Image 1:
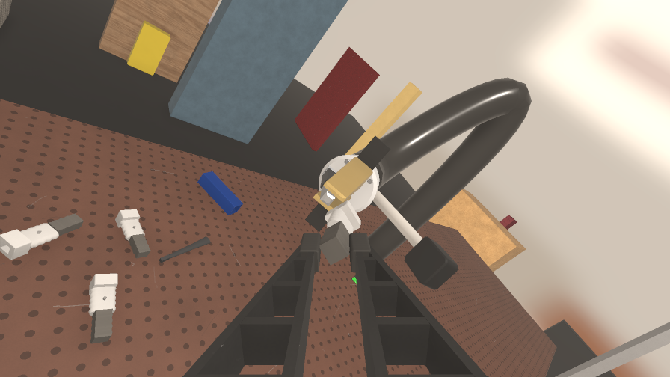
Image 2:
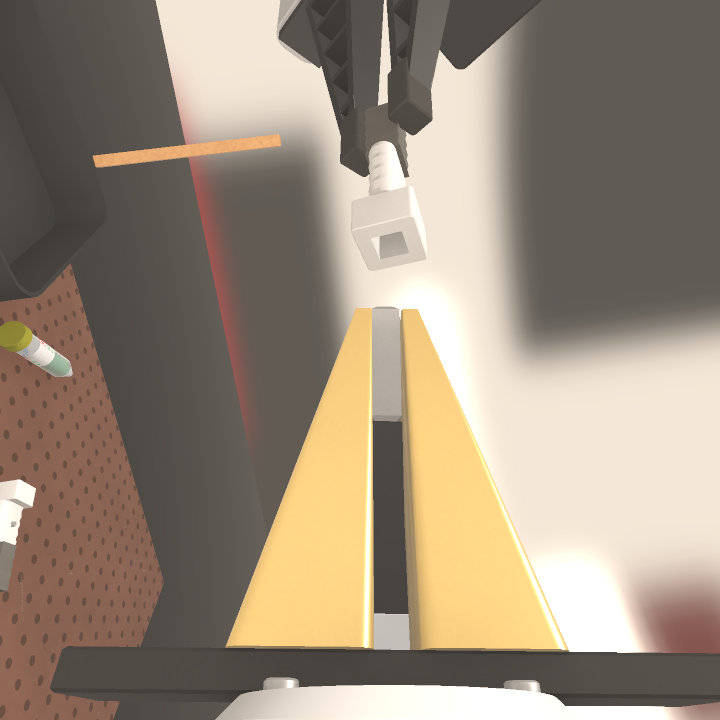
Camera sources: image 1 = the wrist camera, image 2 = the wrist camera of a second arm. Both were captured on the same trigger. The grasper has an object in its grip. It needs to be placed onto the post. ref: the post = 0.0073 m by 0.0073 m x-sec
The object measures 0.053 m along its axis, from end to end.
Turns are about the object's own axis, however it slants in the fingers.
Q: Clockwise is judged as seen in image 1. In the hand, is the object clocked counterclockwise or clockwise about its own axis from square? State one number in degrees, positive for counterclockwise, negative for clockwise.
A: 32

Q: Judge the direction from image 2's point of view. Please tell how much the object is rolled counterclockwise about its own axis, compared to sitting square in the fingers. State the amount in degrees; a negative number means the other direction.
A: -32

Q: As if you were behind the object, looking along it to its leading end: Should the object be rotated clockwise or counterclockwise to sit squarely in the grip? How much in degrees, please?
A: Clockwise, 32°

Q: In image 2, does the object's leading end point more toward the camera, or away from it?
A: Toward

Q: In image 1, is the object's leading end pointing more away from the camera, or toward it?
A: Away

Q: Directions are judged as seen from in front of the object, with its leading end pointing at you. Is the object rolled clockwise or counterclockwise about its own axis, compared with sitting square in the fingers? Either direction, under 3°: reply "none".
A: Clockwise
